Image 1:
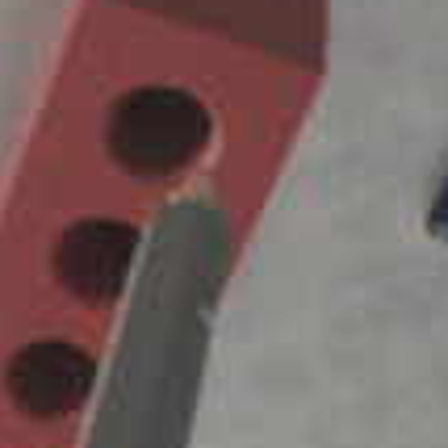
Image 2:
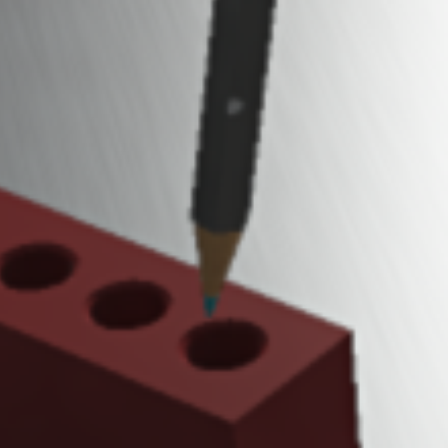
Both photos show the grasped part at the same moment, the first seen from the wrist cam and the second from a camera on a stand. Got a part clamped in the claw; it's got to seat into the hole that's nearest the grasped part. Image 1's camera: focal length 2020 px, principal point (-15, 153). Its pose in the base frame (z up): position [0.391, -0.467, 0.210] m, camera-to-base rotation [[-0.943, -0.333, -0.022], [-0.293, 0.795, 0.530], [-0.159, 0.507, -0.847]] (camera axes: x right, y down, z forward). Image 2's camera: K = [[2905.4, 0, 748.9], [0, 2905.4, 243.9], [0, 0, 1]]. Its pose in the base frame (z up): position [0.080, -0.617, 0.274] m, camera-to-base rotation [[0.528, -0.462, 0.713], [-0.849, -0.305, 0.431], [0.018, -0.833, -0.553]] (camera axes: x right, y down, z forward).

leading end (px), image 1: (203, 173)
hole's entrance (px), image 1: (162, 134)
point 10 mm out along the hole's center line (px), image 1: (155, 176)
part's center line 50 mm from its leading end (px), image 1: (154, 360)
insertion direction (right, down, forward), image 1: [0.16, -0.51, 0.85]
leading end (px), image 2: (208, 315)
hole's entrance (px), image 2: (223, 344)
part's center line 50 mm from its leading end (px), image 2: (239, 51)
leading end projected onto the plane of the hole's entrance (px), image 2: (213, 364)
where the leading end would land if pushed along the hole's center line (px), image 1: (208, 132)
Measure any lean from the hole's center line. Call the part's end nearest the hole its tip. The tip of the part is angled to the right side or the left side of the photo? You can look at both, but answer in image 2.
It is angled to the left side.
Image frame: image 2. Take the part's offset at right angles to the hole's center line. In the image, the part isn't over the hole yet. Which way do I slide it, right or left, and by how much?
Right, 2 mm
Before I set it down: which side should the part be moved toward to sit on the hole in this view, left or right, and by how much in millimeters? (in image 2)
Right, 2 millimeters
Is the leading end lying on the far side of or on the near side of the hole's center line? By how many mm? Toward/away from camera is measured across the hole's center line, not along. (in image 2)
near side, 5 mm
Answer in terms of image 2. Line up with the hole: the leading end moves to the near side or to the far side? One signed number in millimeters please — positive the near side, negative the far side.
-5
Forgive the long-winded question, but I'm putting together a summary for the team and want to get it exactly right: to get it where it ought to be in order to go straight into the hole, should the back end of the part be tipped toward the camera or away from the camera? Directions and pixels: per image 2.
Away
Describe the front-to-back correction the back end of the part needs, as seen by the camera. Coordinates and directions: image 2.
Leaning away from the camera
